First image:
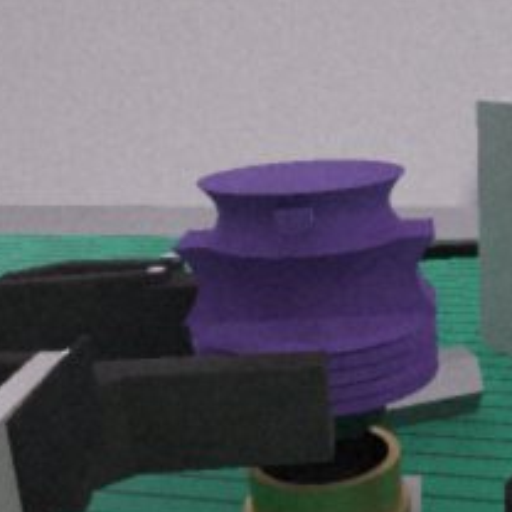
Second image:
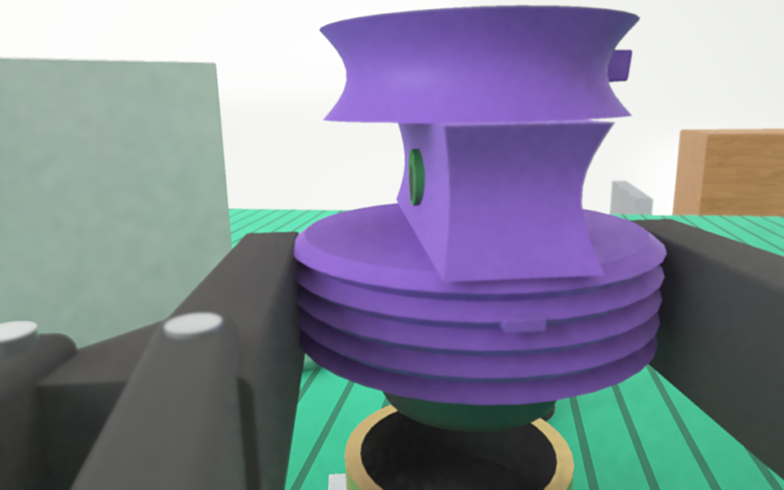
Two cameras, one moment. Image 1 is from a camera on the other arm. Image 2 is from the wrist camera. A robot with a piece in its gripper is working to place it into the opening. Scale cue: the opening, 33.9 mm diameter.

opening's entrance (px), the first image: (323, 453)
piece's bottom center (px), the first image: (324, 416)
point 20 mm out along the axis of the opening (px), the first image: (316, 380)
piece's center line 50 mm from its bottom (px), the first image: (305, 213)
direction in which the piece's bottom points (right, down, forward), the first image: [0.05, 0.92, 0.40]
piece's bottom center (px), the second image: (468, 386)
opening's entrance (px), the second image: (456, 448)
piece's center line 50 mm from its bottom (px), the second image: (472, 87)
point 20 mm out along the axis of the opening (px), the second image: (457, 342)
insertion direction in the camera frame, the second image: [0.02, 0.97, 0.24]
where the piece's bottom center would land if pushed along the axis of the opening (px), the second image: (467, 443)
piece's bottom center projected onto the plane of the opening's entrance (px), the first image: (328, 456)
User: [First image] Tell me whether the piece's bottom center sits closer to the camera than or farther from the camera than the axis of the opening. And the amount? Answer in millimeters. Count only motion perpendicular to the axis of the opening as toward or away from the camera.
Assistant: closer, 2 mm
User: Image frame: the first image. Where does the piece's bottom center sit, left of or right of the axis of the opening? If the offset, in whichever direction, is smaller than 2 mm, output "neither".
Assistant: neither
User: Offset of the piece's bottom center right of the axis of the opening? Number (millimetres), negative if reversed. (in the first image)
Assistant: 1
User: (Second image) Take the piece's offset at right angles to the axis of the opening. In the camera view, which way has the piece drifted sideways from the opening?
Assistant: To the right
